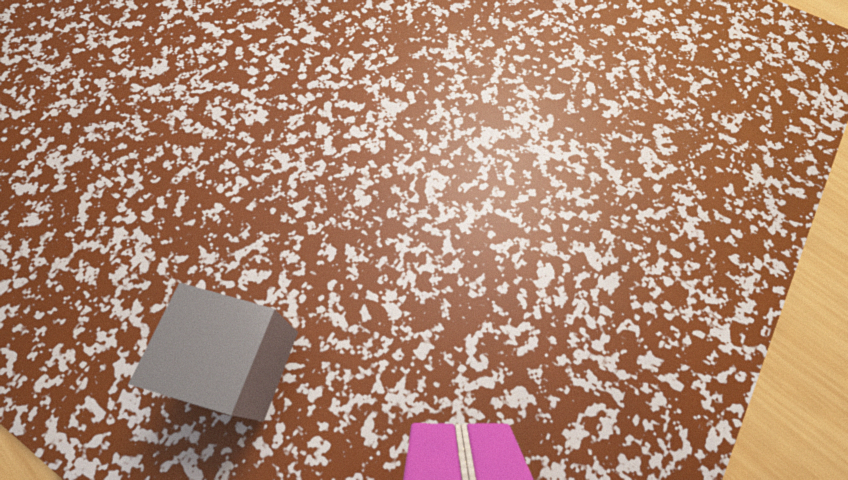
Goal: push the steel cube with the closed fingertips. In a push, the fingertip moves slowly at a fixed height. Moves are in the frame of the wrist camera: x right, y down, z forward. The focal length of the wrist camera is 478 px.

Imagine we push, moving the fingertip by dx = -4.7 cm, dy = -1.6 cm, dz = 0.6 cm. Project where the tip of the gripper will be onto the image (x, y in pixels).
(245, 361)

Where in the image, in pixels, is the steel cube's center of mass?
(223, 354)

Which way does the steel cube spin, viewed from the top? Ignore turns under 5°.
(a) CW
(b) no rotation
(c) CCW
b

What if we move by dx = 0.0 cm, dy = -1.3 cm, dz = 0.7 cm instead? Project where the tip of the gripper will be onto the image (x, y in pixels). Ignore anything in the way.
(457, 373)

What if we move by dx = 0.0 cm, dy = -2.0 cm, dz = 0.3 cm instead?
(459, 350)
